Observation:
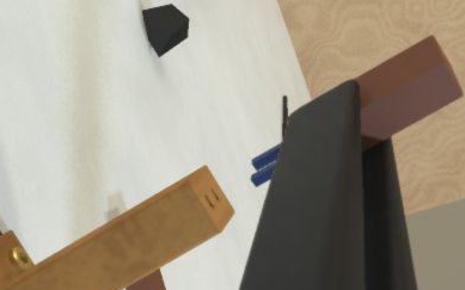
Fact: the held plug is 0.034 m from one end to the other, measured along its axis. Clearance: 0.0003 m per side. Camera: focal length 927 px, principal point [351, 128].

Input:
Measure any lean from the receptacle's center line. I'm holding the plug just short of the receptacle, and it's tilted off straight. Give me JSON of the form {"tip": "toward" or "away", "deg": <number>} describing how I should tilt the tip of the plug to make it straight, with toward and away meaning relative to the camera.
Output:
{"tip": "toward", "deg": 4}

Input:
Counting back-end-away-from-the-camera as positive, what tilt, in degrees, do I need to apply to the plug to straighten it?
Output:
4 degrees

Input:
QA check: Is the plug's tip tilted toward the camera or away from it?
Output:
The tip is tilted 4° away from the camera.
